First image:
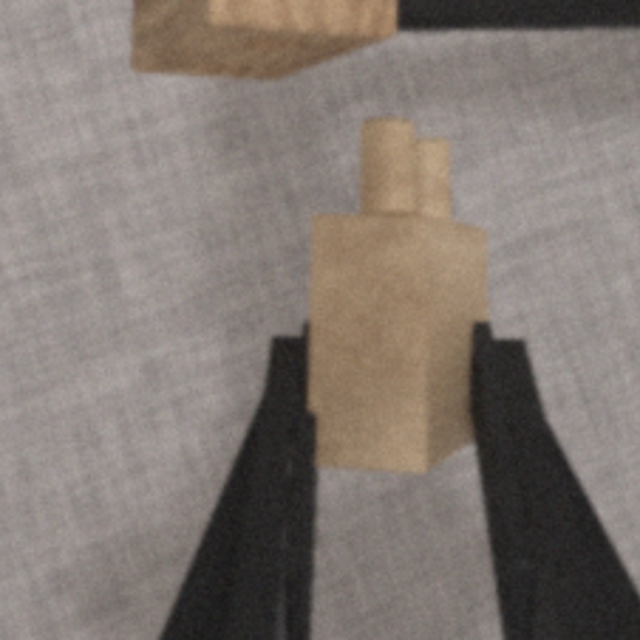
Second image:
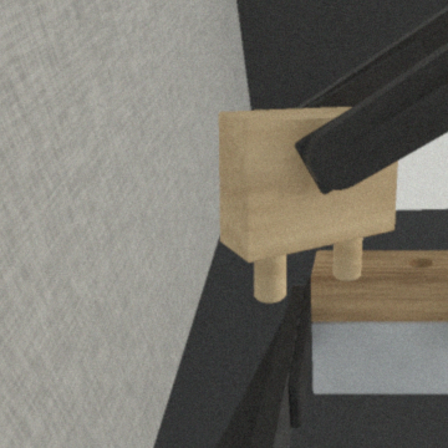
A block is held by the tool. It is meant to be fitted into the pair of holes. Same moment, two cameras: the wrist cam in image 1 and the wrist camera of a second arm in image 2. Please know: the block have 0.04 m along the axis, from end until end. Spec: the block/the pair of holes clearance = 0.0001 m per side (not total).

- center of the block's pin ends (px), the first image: (407, 130)
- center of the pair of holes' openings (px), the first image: (248, 57)
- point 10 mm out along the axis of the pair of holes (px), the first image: (245, 147)
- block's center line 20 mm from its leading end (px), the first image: (408, 284)
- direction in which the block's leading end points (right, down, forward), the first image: [0.01, -0.98, 0.18]
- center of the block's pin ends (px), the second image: (310, 286)
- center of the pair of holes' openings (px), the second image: (383, 262)
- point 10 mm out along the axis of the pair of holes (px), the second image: (384, 229)
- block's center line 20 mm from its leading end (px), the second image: (312, 202)
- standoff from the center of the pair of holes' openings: 5.7 mm
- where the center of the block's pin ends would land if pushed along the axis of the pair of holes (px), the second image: (311, 308)
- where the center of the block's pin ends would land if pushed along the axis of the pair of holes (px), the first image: (408, 87)
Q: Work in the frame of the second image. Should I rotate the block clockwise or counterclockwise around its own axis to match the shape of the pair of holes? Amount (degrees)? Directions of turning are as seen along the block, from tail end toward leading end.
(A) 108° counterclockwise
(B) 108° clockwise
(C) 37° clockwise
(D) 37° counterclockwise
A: C
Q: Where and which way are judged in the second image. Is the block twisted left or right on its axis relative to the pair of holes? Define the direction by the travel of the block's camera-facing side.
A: right
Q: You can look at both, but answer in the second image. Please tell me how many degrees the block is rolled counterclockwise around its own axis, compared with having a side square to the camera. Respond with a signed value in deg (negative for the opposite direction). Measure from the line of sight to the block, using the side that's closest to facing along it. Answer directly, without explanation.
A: 33
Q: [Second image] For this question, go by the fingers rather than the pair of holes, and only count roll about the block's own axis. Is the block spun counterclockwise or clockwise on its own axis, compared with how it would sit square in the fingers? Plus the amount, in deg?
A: 17° counterclockwise
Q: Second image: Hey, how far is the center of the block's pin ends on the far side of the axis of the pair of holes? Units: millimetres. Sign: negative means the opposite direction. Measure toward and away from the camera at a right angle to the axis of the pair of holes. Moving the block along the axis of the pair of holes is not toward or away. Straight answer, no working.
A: -26.6
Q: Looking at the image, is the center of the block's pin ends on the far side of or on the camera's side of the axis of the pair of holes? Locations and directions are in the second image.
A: camera's side
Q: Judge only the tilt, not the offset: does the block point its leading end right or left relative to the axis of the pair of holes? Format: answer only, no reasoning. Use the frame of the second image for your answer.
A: left
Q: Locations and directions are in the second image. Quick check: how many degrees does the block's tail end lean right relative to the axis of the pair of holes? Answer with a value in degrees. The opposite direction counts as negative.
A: 2
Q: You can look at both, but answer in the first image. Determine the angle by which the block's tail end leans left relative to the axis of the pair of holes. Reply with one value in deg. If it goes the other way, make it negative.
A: 0
